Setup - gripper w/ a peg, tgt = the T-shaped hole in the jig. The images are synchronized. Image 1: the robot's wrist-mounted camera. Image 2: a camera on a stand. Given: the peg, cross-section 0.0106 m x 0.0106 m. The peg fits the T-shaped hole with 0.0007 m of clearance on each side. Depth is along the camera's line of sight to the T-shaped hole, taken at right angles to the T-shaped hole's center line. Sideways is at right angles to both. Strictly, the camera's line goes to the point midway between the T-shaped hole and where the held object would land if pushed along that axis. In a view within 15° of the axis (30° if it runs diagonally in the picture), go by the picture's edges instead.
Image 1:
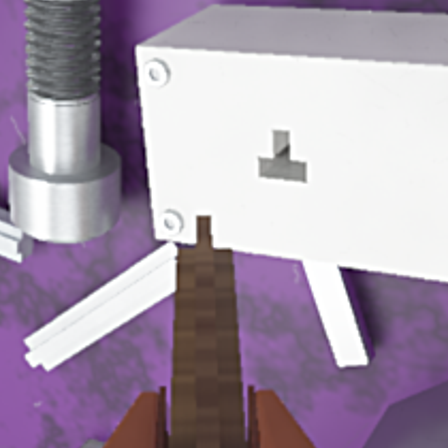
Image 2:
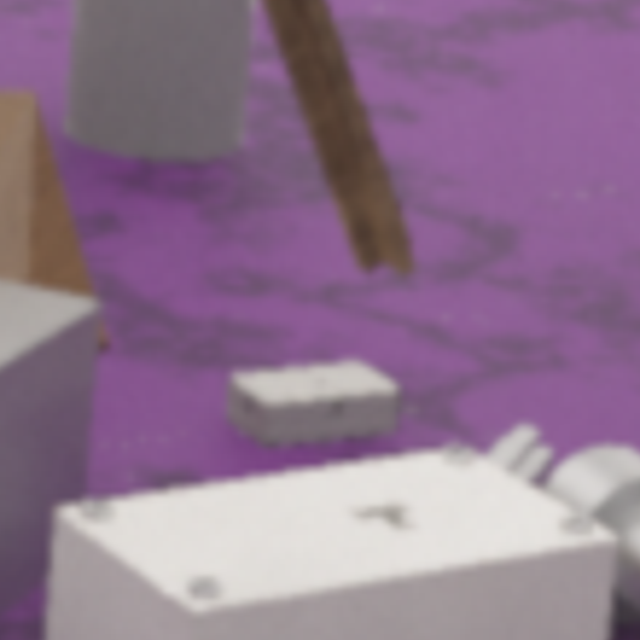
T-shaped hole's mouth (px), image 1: (281, 155)
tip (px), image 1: (204, 240)
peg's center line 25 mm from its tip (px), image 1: (205, 301)
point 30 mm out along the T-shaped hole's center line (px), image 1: (222, 206)
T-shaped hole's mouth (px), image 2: (391, 518)
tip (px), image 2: (395, 264)
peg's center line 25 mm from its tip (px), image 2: (354, 149)
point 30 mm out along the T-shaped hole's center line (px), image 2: (405, 360)
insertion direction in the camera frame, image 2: [-0.09, 0.99, 0.13]
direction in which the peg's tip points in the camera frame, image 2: [0.30, 0.88, 0.37]
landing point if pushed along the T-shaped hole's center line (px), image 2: (371, 526)
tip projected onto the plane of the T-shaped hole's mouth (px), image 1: (305, 149)
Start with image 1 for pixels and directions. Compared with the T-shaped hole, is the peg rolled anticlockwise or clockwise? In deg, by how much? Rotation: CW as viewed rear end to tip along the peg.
3° clockwise
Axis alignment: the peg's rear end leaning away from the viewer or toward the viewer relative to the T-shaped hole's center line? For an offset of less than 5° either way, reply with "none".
toward
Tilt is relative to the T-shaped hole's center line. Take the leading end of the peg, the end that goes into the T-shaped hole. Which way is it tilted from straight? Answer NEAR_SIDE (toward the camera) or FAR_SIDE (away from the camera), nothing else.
FAR_SIDE
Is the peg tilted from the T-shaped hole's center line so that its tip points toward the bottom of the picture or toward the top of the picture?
up
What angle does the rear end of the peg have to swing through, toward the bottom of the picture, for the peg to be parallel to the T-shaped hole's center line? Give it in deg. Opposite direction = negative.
-18
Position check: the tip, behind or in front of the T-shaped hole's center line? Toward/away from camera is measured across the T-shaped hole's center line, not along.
in front
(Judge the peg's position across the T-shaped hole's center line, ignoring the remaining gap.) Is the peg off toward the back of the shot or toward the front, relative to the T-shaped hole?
Toward the front
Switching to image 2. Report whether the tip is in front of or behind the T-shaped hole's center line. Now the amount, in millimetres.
5 mm in front
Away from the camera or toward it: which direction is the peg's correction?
Away from the camera.
